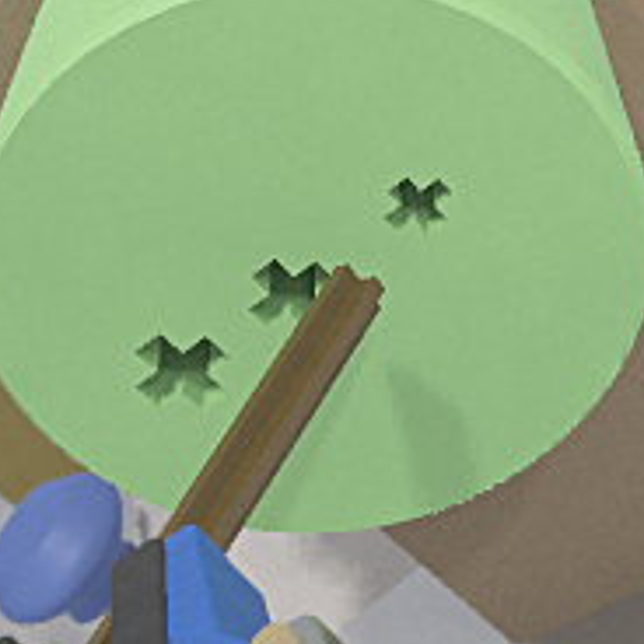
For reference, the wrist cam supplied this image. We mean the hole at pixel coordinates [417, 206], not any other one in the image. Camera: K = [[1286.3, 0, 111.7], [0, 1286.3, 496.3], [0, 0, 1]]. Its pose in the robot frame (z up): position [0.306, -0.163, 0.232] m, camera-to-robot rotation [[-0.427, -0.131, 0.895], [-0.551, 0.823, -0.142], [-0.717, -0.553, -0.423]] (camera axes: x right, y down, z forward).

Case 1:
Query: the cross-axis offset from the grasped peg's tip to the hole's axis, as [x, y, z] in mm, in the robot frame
[-8.2, -7.3, 0.5]

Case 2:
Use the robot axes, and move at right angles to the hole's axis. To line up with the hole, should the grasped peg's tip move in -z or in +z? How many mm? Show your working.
Move right ≈ 8.7 mm, along [-0.61, -0.54, -0.58]
Move away from the camera ≈ -6.8 mm, along [0.43, 0.39, -0.81]
z: 8.7 × -0.58 + -6.8 × -0.81 = 0.5 mm
So: +z, 0.5 mm

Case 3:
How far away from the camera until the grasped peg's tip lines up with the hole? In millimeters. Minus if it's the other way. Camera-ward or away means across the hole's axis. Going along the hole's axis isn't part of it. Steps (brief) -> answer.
Tip at x=358, y=287, hole at x=417, y=206
Gap along the axis ≈ 8.7 mm
Pushed straight in, it lands at x=358, y=252
Its miss has a component of 40.5 px away from the camera
Scale that way ≈ 5.96 px/mm
Offset = 40.5 / 5.96 = 6.8 mm
So: -6.8

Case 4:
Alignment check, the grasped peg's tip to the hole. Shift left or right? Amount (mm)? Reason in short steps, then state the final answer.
Tip at x=358, y=287, hole at x=417, y=206
Gap along the axis ≈ 8.7 mm
Pushed straight in, it lands at x=358, y=252
Its miss has a component of 62.0 px left
Scale that way ≈ 7.15 px/mm
Offset = 62.0 / 7.15 = 8.7 mm
So: Right, 8.7 mm

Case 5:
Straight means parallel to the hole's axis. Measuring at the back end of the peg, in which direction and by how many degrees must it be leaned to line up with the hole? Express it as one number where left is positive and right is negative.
-28°

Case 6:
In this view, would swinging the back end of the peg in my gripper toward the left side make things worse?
Yes

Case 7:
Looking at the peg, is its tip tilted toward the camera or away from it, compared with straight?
toward

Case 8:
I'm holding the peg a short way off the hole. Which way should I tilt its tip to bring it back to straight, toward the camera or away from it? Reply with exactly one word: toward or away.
away

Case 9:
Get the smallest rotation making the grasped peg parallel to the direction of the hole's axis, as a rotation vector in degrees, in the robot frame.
[-5, -4, 30]
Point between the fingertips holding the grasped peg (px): x=103, y=640
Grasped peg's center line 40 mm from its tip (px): x=218, y=504
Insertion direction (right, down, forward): [0.12, -0.70, 0.70]
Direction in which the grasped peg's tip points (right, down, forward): [0.53, -0.77, 0.37]
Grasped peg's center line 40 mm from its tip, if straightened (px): x=362, y=483
